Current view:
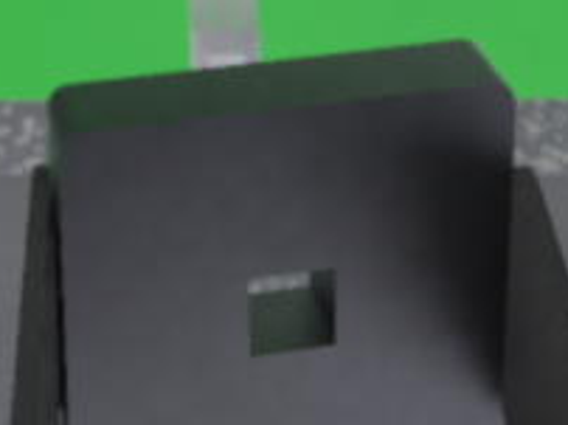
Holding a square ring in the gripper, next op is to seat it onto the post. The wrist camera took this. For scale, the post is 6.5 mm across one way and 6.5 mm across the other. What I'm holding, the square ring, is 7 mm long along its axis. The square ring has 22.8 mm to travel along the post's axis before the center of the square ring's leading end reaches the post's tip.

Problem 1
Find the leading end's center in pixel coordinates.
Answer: (268, 254)
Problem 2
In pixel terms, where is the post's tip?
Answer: (227, 68)
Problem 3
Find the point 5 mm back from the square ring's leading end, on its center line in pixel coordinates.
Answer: (285, 295)
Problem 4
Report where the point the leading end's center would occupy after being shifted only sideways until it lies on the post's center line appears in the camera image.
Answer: (242, 253)
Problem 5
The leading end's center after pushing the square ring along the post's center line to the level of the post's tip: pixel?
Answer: (249, 70)
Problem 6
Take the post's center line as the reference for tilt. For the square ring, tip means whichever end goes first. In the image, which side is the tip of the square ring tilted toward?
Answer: Left
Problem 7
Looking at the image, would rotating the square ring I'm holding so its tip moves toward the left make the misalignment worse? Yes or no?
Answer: Yes
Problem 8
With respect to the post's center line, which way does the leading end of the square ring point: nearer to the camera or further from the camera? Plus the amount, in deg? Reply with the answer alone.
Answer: 7.9° further
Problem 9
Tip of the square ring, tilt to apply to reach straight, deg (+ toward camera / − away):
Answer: 7.9°
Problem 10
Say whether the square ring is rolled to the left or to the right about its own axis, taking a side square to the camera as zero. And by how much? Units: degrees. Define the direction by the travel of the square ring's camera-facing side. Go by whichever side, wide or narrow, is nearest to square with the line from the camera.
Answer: 19.2° right
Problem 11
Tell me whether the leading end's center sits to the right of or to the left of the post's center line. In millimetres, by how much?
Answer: 2 mm right
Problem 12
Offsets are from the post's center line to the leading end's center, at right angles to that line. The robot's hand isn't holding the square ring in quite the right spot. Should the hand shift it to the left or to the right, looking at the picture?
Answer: It should shift it to the left.
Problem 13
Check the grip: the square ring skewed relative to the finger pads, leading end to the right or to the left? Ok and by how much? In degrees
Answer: 10.7° left
